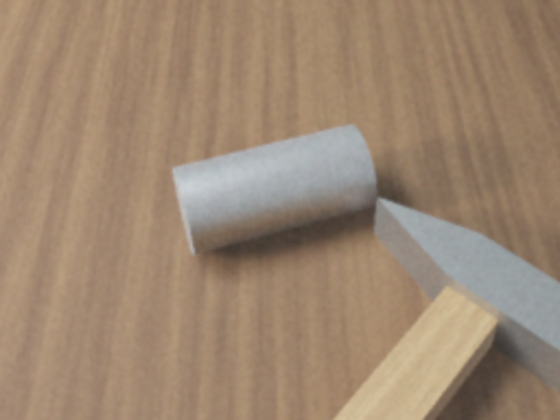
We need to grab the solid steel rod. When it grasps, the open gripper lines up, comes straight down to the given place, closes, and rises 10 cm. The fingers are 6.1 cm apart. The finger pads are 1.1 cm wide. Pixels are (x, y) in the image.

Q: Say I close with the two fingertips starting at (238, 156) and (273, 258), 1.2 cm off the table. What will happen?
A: It's held firmly, and lifts cleanly.
